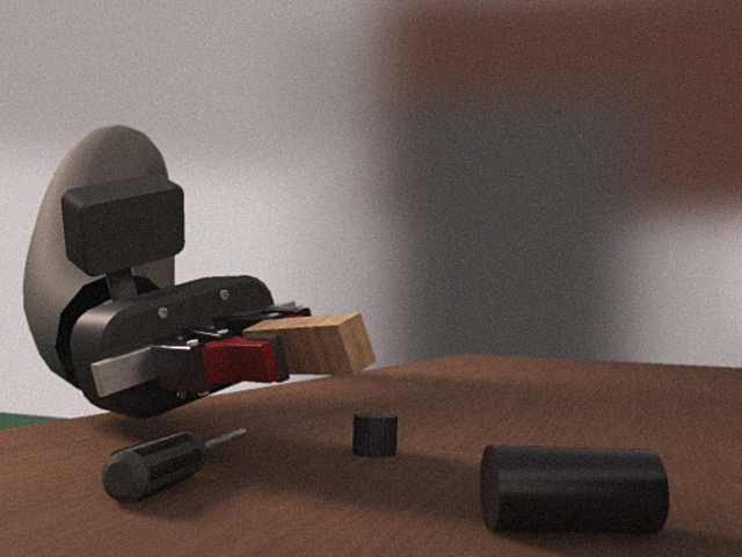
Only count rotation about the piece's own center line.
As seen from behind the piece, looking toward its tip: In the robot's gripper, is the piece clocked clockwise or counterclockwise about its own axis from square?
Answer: clockwise
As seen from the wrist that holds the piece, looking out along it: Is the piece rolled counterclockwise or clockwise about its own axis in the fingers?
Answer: clockwise
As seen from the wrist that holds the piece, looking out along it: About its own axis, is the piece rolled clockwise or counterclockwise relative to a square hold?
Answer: clockwise
